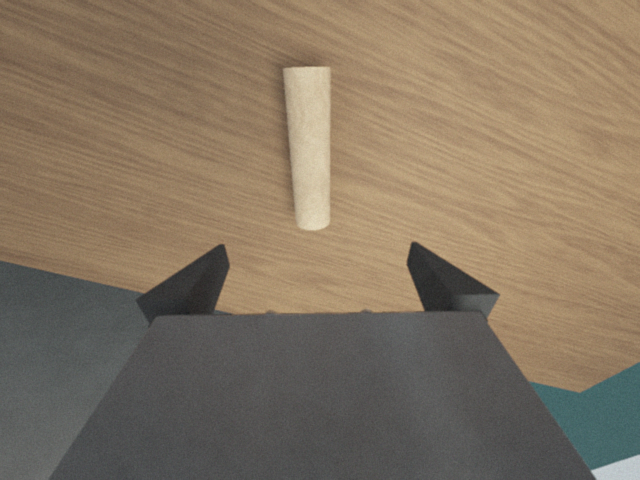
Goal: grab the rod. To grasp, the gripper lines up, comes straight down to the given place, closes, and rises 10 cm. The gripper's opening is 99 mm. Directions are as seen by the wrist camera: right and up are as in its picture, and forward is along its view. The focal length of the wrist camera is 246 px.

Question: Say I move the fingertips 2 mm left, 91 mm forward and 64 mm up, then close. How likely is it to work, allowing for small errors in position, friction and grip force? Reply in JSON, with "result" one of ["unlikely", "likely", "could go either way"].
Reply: {"result": "could go either way"}

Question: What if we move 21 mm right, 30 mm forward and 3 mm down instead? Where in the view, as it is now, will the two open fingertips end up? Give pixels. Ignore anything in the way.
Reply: [276, 256] and [423, 254]

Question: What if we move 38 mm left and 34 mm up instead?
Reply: [157, 191] and [339, 189]
